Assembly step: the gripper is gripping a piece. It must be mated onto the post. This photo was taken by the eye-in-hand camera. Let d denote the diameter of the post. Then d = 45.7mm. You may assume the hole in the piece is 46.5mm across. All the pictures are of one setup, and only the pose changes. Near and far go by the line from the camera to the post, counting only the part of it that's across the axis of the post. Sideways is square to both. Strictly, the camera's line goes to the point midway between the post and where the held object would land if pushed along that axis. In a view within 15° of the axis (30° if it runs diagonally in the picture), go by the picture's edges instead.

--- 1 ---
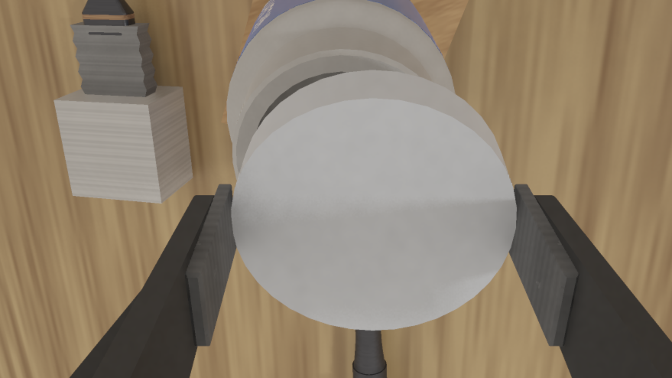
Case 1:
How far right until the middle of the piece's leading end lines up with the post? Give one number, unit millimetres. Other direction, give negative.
-5.1

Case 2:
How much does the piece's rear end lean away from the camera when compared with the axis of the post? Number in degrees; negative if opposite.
5

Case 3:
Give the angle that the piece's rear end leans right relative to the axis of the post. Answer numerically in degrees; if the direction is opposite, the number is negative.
-3

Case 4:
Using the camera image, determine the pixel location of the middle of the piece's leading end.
(372, 192)

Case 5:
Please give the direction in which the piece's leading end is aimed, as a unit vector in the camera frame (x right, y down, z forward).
[0.04, -0.56, 0.83]

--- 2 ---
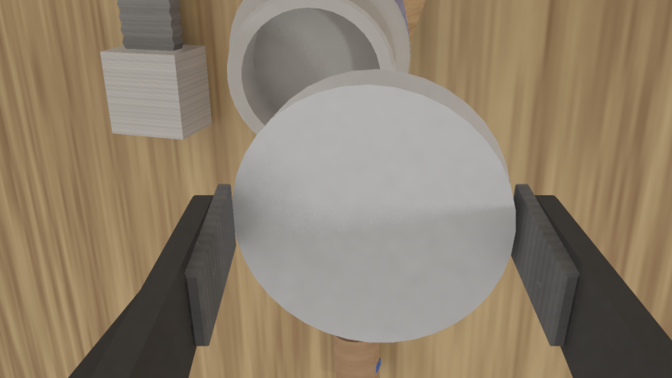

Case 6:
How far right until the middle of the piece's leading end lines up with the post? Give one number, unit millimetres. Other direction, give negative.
-19.1

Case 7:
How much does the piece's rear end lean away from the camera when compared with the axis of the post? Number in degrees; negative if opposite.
-2

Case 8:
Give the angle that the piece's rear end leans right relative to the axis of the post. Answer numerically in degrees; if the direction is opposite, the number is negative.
-6

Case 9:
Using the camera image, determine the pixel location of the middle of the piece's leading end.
(376, 198)

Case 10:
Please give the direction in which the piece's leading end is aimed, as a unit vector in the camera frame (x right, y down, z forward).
[0.16, -0.41, 0.90]

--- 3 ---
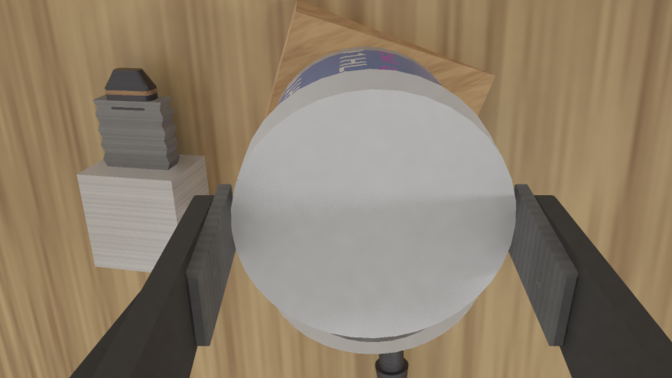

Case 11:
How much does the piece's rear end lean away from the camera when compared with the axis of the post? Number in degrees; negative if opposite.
0

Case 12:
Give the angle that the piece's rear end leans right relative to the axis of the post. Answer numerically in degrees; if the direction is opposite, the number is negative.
0

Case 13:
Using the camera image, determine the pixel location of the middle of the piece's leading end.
(370, 196)

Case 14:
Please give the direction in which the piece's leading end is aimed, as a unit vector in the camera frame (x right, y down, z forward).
[0.00, -0.47, 0.88]

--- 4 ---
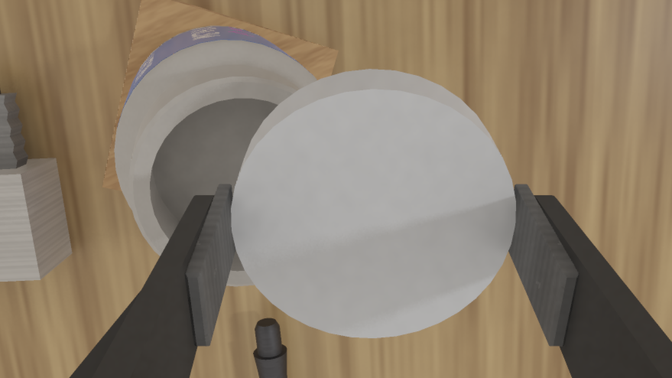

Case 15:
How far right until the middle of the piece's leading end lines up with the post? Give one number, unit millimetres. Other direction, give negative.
-20.6

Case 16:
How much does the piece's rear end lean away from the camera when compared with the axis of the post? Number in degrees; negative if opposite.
1

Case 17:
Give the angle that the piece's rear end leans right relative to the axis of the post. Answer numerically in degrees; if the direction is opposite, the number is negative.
-16

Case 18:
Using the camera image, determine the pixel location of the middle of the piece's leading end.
(370, 196)

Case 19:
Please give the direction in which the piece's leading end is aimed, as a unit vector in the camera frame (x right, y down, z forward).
[0.00, -0.47, 0.88]

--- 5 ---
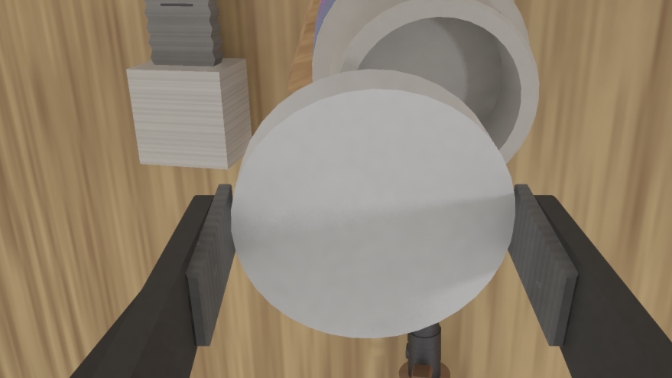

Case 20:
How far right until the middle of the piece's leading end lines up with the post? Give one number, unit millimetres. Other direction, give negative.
17.3

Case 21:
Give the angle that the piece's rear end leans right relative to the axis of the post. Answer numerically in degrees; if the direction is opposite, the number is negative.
1

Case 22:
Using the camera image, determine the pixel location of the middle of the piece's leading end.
(369, 196)

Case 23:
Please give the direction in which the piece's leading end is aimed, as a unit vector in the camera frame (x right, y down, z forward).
[-0.03, -0.47, 0.88]

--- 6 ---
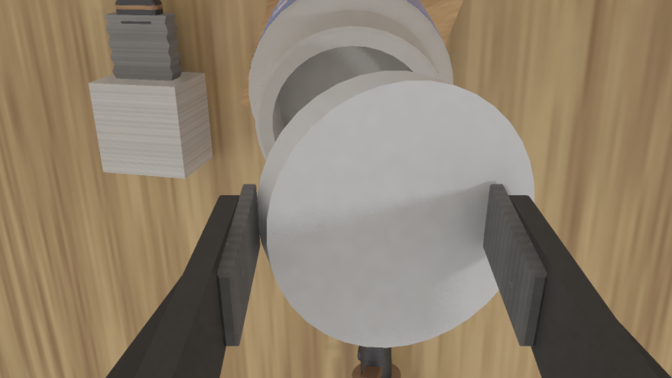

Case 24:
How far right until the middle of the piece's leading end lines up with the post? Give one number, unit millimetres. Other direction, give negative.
-5.5

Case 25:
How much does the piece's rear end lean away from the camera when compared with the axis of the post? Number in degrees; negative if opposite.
-6

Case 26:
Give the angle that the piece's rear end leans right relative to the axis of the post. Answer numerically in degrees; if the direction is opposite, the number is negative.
16

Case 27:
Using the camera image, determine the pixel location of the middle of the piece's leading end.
(386, 201)

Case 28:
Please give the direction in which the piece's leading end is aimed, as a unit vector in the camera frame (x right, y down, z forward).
[-0.26, -0.33, 0.91]

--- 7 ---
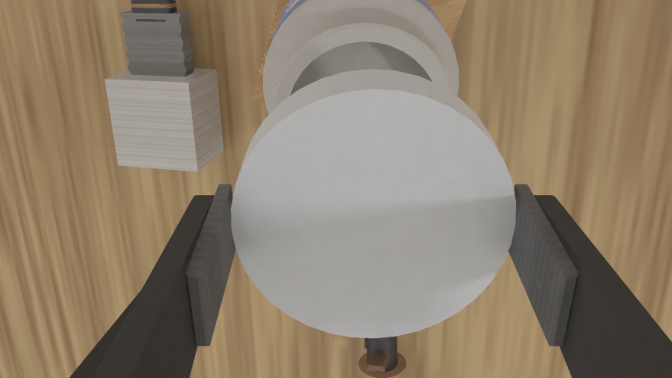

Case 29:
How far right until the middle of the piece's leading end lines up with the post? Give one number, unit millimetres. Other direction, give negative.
0.0

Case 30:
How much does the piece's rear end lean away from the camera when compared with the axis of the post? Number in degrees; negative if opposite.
0

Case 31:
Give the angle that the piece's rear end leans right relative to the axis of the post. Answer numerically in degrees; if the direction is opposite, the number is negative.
0

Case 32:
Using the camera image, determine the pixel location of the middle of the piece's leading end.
(370, 196)

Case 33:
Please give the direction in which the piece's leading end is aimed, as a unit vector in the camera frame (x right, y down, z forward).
[0.00, -0.47, 0.88]

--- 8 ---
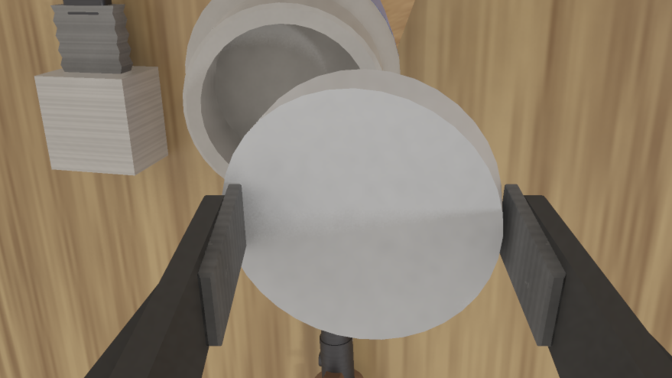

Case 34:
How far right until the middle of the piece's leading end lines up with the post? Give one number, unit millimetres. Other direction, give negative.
-17.7

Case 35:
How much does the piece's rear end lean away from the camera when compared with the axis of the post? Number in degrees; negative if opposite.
2

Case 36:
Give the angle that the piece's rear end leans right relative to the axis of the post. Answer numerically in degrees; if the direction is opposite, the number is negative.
-11

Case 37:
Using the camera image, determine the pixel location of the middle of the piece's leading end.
(367, 197)

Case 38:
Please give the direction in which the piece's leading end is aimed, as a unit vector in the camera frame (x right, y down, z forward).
[0.19, -0.46, 0.87]
